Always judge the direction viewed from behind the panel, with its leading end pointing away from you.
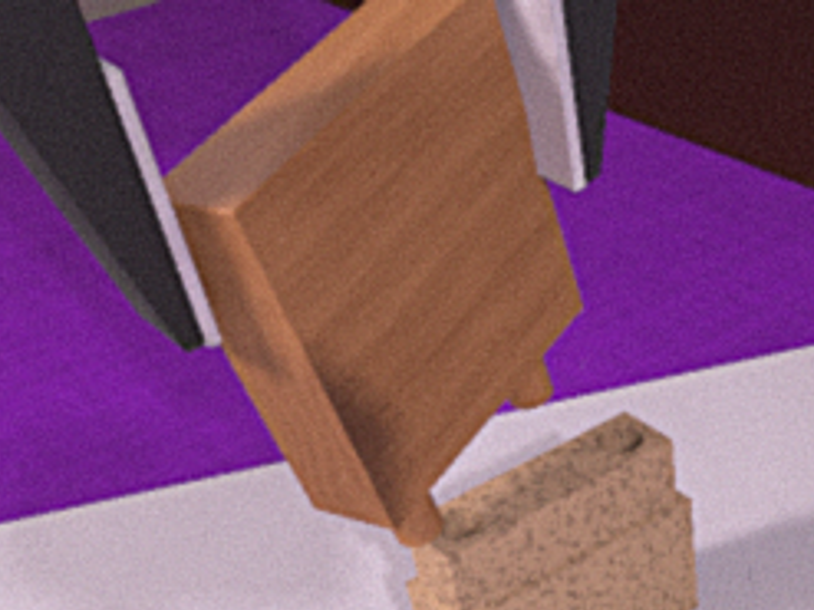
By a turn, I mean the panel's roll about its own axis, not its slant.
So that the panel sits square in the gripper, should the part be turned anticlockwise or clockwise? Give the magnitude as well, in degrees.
Clockwise, 20°
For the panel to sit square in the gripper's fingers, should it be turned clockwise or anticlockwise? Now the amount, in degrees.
Clockwise, 20°
